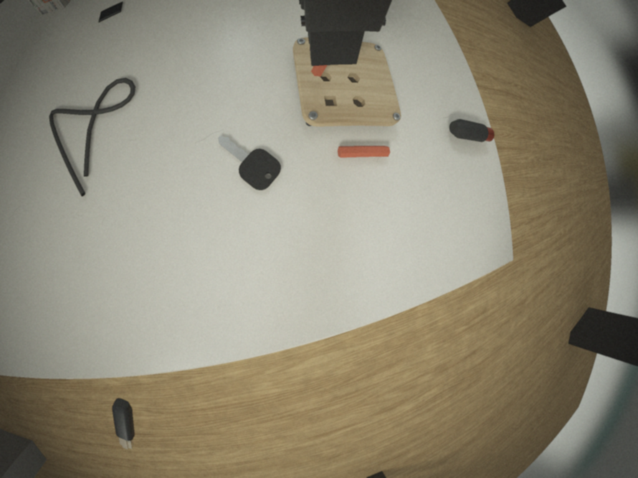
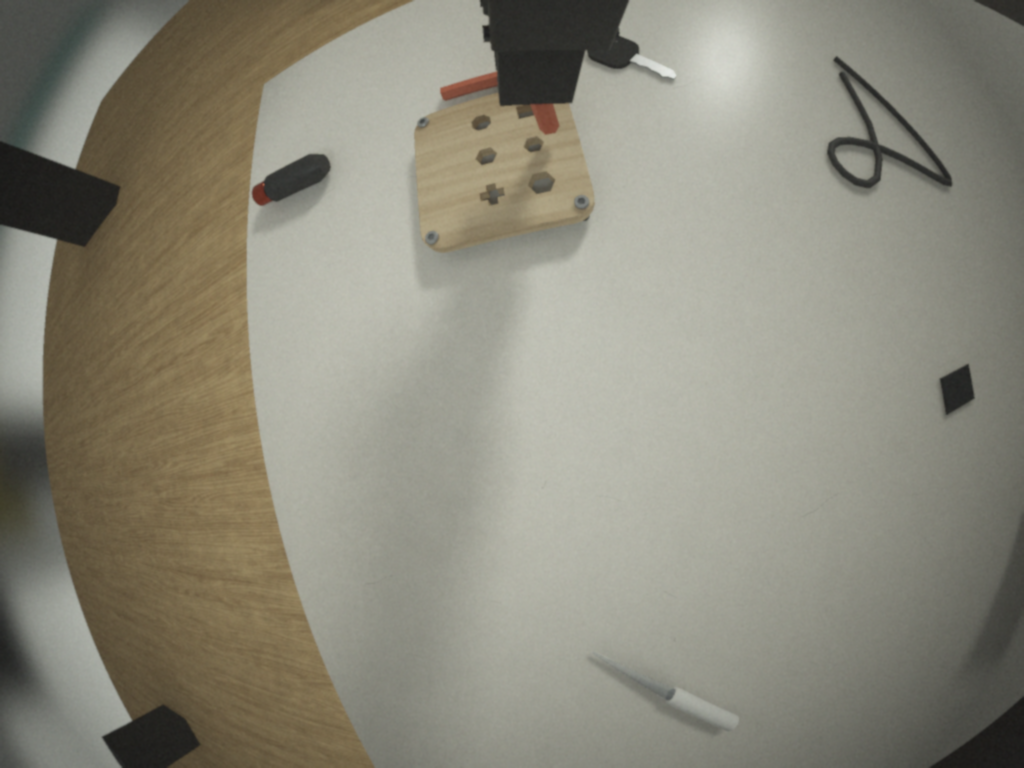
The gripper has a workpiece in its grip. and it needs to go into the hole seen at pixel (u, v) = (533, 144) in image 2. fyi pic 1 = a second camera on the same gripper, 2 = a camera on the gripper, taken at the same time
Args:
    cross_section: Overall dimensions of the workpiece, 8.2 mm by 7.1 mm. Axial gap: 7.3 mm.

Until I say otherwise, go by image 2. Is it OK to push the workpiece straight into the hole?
No. Tilt the workpiece's tail end 4 degrees closer to the camera, pivoting on its tip. Turn it 4 degrees counterclockwise, as seen from its tail end. Shift the workpiece 8.2 mm left and 0.6 mm closer to the camera. Then slide it straight in.
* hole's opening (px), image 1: (326, 76)
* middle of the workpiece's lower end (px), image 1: (316, 72)
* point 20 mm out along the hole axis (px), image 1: (334, 60)
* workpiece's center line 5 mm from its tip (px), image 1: (319, 68)
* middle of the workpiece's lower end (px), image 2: (549, 128)
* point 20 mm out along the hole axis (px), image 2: (523, 115)
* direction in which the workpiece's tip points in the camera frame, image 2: [0.27, 0.09, 0.96]
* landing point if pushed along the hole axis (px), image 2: (552, 138)
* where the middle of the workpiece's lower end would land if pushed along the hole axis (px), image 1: (314, 77)

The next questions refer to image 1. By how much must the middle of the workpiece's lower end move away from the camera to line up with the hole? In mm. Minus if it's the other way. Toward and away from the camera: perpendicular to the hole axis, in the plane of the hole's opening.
4.7

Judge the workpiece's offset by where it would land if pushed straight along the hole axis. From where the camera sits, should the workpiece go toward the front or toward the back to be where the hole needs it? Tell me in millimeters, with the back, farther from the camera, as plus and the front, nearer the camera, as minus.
+4.7 mm
